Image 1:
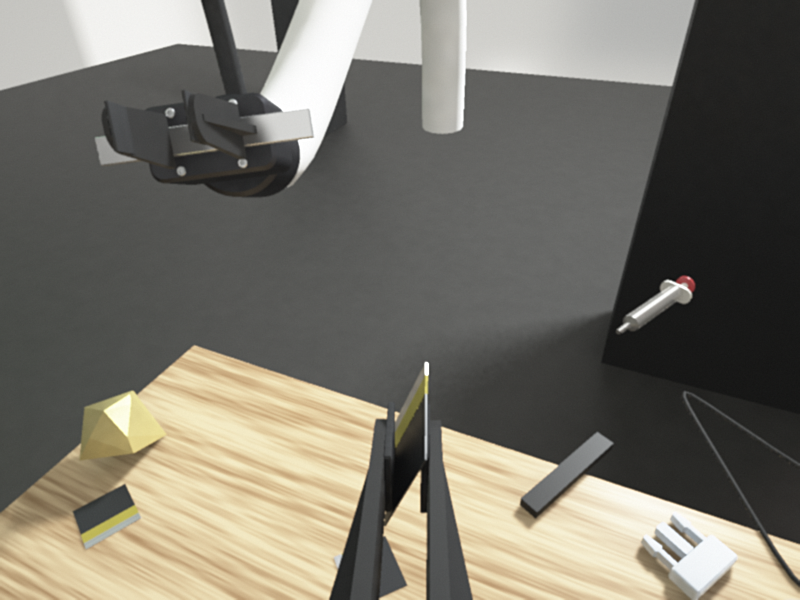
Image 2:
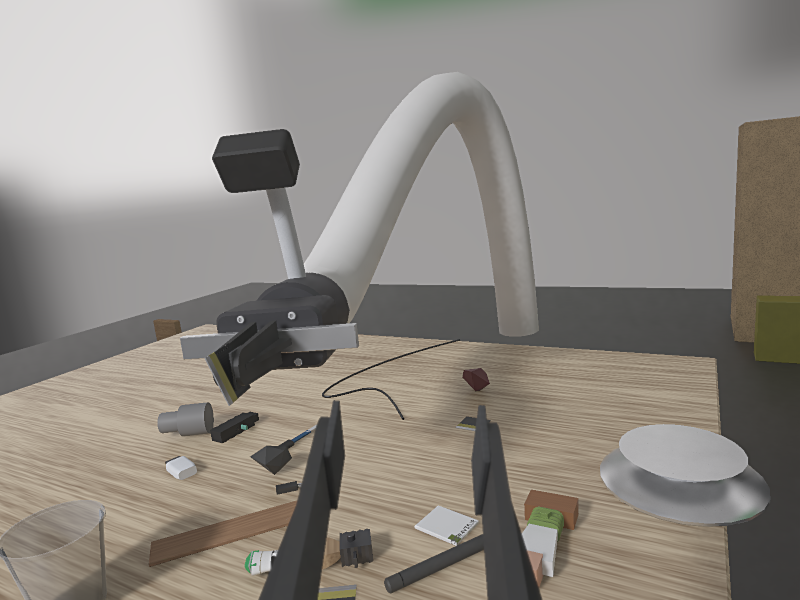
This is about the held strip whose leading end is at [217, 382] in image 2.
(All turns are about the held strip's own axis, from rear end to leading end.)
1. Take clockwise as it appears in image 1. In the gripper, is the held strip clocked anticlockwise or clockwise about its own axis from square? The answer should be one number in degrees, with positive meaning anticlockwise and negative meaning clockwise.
-18

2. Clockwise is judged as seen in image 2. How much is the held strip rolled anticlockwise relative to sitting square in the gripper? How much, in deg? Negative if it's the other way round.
+18

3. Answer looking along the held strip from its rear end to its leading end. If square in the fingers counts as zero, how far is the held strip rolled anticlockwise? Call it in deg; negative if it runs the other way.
-18

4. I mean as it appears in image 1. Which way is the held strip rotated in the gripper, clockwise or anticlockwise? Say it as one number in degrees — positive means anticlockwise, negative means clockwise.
-18

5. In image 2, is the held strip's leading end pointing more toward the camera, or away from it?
Toward
